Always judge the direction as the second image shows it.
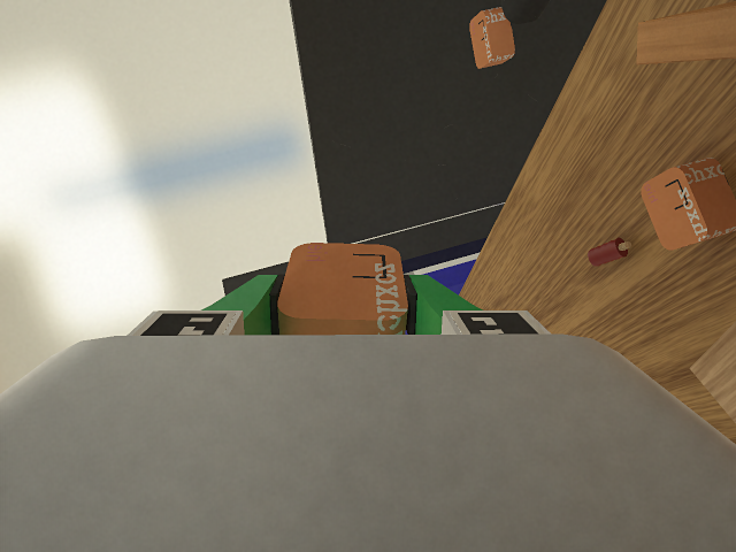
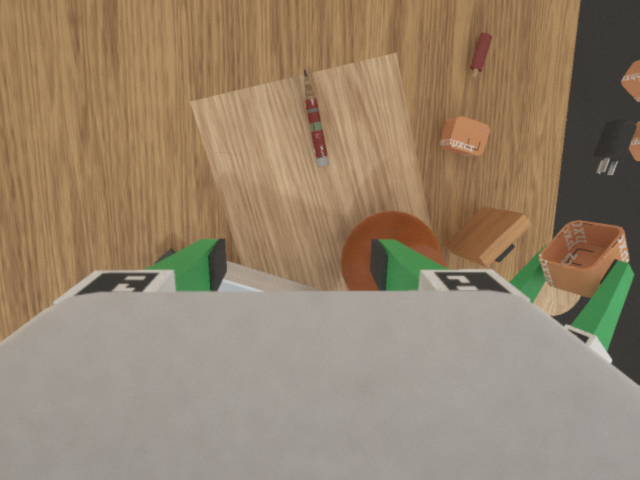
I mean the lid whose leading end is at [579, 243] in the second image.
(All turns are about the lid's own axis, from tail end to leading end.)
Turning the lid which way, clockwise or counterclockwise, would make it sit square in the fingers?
Clockwise
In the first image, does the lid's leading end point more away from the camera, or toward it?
Away
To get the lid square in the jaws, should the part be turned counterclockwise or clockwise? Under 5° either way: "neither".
neither
